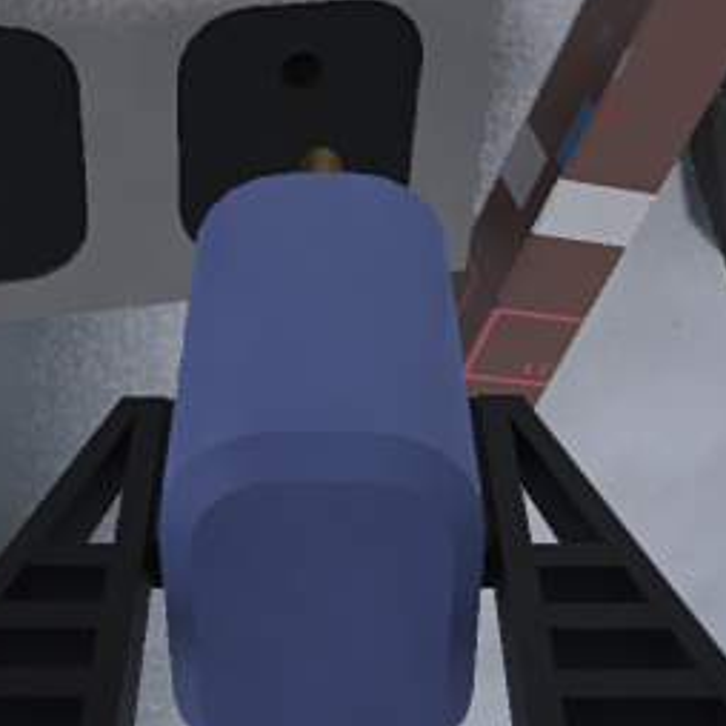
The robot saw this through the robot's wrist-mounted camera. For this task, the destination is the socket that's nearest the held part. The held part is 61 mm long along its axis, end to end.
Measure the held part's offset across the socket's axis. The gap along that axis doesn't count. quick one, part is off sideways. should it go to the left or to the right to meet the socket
to the right
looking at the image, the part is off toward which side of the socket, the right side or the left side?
the left side
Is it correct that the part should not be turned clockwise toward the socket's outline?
No
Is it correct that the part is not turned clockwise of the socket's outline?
Yes
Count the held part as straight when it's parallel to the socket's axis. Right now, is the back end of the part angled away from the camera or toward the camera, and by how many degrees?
Toward the camera, 10.8 degrees
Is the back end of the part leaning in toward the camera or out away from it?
toward
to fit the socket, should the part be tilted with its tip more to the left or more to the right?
left
